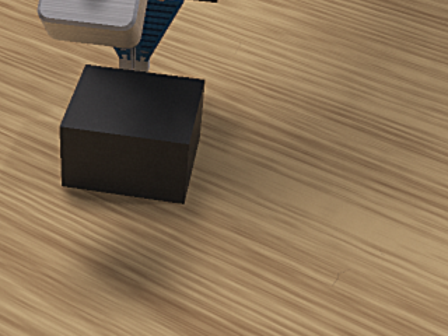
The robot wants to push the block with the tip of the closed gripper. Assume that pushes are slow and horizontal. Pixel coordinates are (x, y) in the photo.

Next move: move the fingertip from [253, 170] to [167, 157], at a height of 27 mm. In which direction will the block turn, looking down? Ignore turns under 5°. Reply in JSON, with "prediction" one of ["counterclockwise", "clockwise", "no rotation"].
{"prediction": "clockwise"}
